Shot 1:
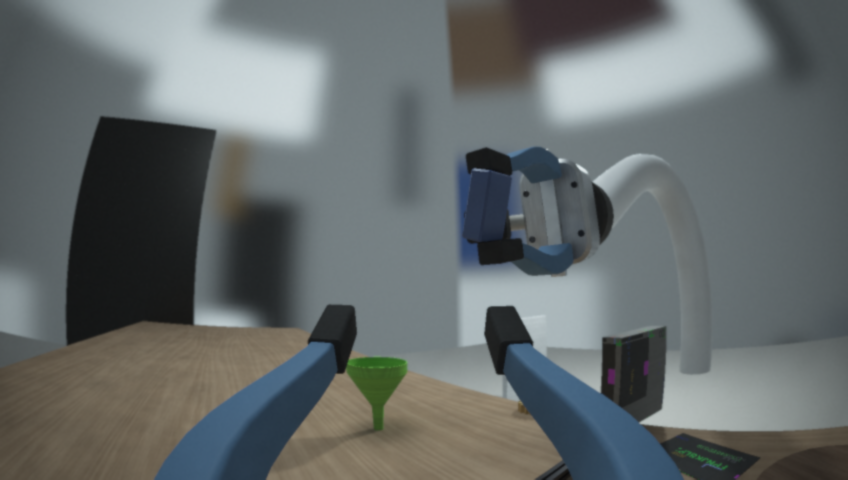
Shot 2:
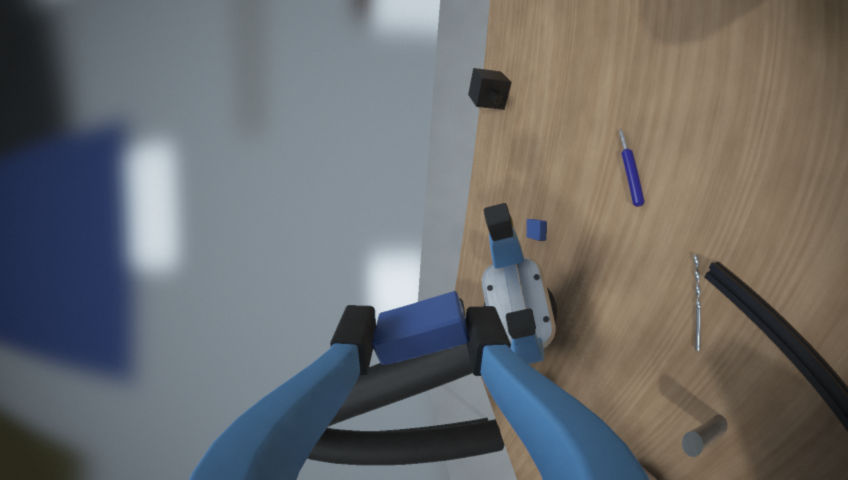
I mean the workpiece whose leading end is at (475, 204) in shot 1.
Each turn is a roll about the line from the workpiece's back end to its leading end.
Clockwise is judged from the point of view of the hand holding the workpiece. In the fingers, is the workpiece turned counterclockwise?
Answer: yes
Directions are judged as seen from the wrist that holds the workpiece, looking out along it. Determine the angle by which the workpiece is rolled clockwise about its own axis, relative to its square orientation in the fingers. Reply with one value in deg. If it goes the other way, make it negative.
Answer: -19
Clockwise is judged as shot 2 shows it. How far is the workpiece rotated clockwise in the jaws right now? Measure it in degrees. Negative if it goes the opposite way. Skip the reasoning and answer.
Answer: -19
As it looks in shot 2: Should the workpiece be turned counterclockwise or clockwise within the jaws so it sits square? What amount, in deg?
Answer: 19 degrees clockwise
